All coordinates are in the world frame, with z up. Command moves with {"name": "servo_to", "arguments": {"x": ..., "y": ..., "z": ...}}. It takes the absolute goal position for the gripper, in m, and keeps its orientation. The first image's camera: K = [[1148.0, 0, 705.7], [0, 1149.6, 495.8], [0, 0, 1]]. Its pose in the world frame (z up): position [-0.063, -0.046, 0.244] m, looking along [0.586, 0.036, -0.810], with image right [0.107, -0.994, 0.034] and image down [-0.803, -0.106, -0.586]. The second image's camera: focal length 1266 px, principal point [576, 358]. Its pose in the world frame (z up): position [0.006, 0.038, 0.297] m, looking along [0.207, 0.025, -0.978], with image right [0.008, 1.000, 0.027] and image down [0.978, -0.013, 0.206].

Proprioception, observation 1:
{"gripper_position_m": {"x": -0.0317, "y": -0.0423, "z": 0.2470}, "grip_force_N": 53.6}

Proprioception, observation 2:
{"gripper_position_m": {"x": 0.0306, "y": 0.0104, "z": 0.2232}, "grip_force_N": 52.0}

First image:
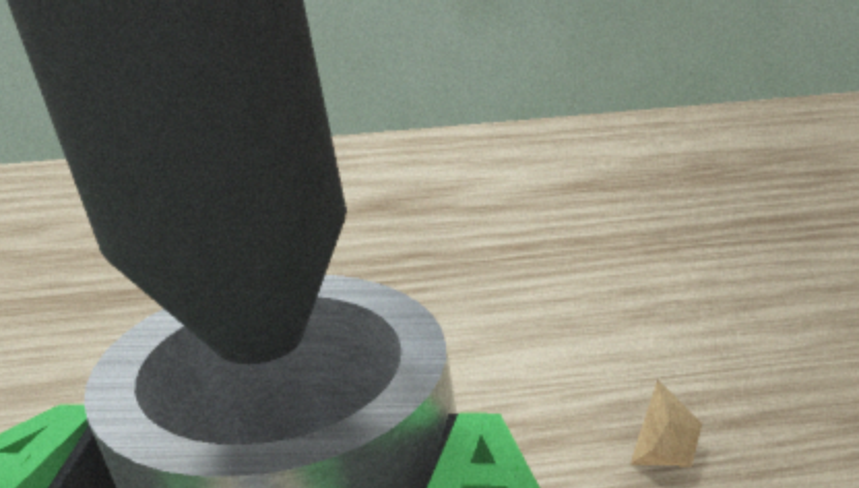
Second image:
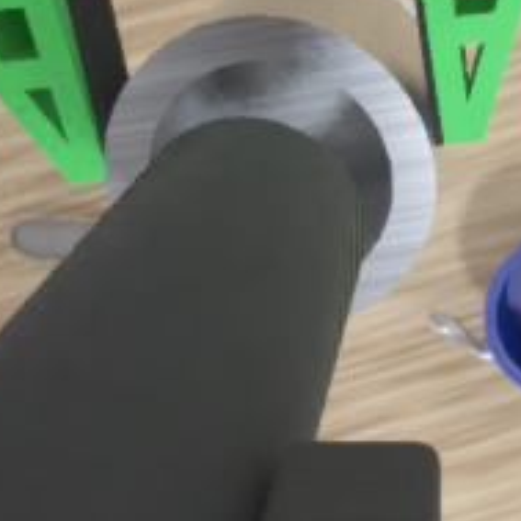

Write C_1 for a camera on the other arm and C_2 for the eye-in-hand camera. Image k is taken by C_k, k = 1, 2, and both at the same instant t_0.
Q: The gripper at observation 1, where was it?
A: {"x": -0.0317, "y": -0.0423, "z": 0.2470}
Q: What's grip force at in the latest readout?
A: 52.0 N
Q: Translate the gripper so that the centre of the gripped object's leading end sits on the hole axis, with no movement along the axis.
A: {"name": "servo_to", "arguments": {"x": 0.0306, "y": 0.0098, "z": 0.2232}}
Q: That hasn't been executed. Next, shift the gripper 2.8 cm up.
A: {"name": "servo_to", "arguments": {"x": 0.0306, "y": 0.0104, "z": 0.2512}}
